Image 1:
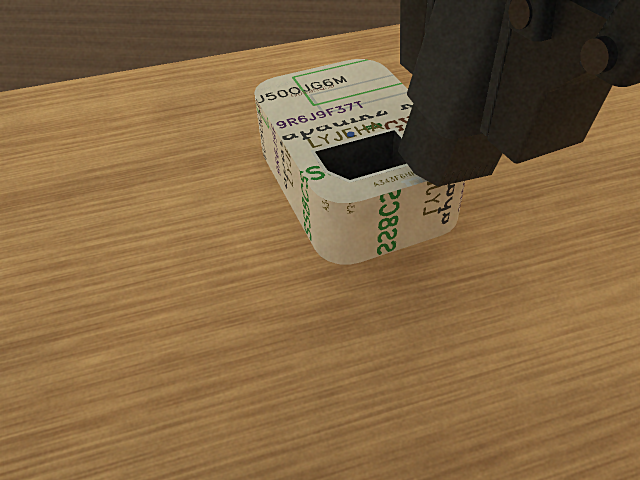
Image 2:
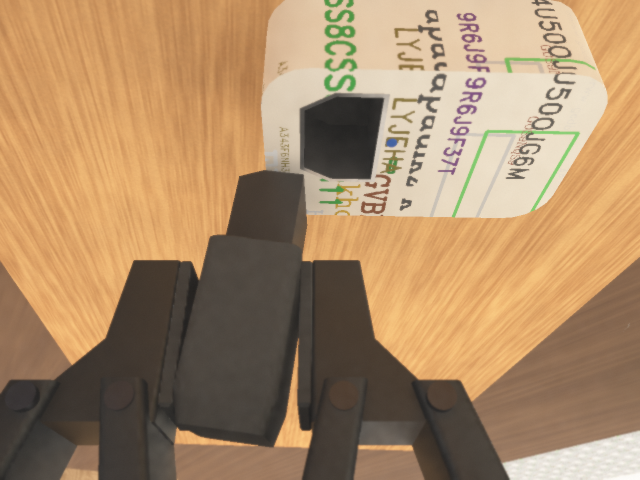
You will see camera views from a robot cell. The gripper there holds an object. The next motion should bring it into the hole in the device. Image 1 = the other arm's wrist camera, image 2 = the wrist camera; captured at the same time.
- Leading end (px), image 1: (449, 162)
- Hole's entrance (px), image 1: (366, 155)
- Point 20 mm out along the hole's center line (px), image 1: (369, 82)
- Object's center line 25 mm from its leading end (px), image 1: (490, 68)
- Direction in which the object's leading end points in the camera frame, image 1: [-0.14, 0.64, 0.75]
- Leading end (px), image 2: (275, 197)
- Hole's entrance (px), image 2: (340, 141)
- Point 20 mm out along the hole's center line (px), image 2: (343, 228)
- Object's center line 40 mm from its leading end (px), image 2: (237, 389)
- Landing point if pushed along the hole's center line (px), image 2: (275, 190)
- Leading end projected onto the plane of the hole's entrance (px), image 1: (448, 169)
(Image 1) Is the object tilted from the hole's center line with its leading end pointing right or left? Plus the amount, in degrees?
Left, 11°
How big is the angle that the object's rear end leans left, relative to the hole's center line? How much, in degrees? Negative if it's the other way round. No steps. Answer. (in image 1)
-11
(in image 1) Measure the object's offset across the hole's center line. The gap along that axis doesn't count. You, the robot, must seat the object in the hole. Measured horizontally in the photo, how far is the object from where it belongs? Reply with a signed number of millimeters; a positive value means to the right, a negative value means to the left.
+19.8 mm
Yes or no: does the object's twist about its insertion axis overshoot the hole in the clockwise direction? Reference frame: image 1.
No
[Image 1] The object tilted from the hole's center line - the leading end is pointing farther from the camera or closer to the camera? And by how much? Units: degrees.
Farther, 2°
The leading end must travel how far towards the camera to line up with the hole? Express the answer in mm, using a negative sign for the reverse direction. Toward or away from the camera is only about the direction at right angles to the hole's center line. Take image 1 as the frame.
-3.0
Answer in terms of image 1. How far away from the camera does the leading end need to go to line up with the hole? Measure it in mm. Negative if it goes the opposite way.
3.0
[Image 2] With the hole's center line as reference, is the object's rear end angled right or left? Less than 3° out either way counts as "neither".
Left
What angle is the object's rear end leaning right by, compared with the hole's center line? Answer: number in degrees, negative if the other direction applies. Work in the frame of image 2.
-7
